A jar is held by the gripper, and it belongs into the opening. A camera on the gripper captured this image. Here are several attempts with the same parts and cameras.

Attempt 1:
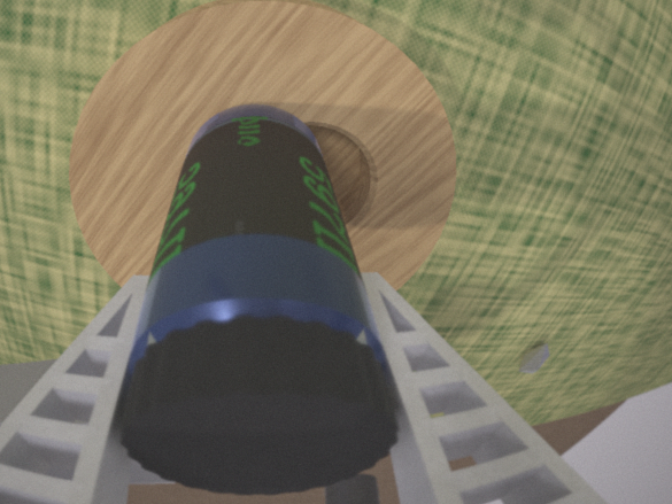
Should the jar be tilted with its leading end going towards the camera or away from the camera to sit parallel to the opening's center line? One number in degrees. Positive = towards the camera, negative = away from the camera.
0
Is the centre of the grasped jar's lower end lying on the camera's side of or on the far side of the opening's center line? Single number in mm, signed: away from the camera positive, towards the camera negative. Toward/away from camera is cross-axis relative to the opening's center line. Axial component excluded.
-11.4
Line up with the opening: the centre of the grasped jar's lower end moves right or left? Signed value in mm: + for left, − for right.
-16.2
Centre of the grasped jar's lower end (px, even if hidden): [254, 166]
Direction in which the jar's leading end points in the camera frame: [-0.07, -0.47, 0.88]
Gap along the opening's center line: 0.2 mm

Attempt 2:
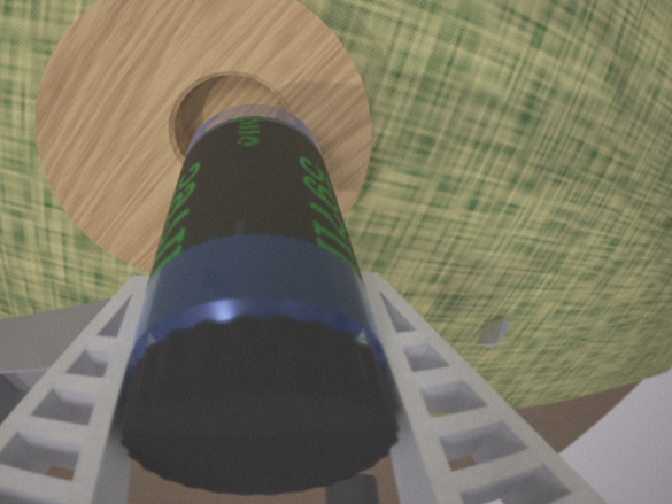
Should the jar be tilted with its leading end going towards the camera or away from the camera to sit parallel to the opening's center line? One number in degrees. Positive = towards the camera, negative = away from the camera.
0
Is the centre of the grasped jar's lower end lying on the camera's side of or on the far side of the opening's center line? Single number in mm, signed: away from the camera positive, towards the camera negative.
-1.0
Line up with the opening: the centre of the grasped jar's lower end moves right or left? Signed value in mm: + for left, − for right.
+8.6
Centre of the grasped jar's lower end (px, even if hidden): [254, 166]
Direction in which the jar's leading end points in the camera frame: [-0.07, -0.47, 0.88]
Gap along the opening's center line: 28.1 mm

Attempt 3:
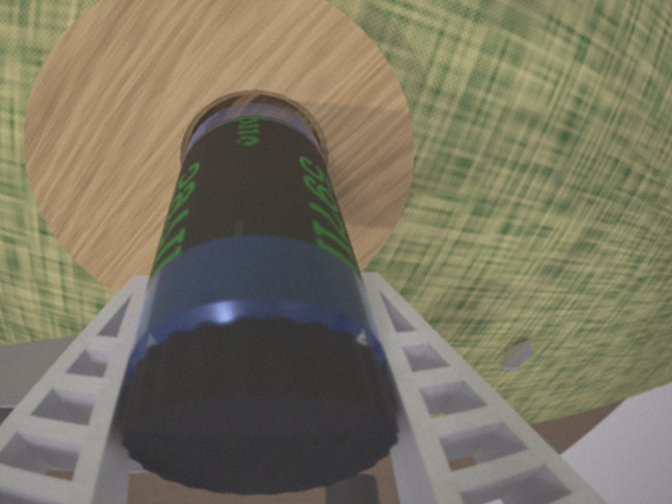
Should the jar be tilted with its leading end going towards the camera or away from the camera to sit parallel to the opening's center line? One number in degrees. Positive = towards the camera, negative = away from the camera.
0
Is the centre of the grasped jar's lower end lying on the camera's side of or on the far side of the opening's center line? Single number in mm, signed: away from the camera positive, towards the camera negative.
0.0
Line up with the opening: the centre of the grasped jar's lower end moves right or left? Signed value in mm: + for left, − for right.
-0.2
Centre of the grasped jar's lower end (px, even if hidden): [253, 165]
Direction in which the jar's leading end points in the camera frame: [-0.07, -0.48, 0.88]
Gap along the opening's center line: 2.7 mm

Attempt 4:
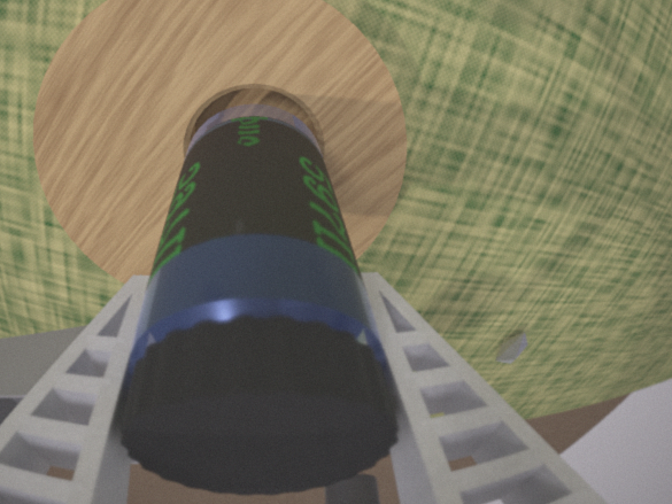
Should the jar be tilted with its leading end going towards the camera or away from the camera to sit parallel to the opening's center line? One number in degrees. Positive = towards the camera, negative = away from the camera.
0
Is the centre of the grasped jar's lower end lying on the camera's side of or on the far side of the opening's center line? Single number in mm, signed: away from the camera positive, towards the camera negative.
0.0
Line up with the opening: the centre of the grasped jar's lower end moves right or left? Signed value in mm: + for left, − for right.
0.0
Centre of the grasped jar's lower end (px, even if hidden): [254, 166]
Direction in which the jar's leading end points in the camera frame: [-0.07, -0.47, 0.88]
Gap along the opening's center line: 10.1 mm

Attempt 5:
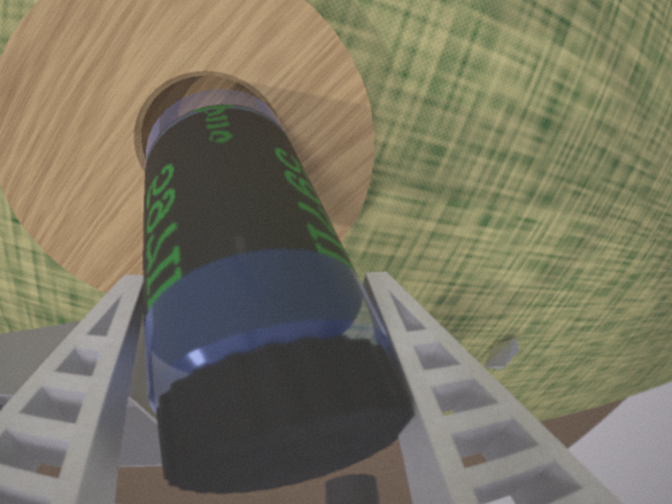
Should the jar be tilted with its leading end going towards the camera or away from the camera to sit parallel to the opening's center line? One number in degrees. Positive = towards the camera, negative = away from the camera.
-4
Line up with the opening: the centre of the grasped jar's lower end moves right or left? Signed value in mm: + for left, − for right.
+3.2
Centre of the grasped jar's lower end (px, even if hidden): [216, 150]
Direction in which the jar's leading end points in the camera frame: [-0.25, -0.56, 0.79]
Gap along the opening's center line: 4.5 mm

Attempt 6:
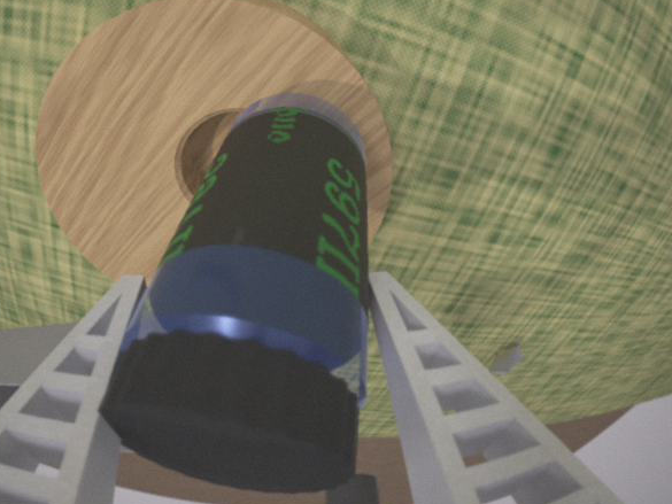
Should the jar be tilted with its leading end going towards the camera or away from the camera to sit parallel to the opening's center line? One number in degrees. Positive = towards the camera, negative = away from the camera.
-4
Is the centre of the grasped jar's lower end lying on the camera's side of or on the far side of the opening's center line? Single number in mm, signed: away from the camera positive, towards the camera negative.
-14.5
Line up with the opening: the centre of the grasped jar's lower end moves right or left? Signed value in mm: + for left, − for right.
+17.8
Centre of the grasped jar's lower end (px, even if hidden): [295, 154]
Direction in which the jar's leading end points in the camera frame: [0.14, -0.54, 0.83]
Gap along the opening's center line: 12.1 mm

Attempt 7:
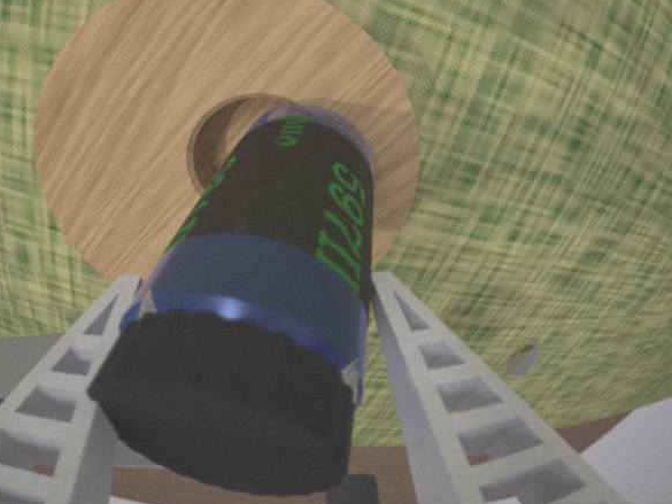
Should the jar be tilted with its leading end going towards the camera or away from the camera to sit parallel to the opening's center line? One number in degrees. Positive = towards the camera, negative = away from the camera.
0
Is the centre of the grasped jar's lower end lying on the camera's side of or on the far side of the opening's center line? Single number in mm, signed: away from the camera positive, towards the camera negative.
-0.9
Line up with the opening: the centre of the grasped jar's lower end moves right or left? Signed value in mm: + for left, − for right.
+14.9
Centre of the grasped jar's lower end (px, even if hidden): [305, 166]
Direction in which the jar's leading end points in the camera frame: [0.19, -0.47, 0.86]
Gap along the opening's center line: 4.4 mm
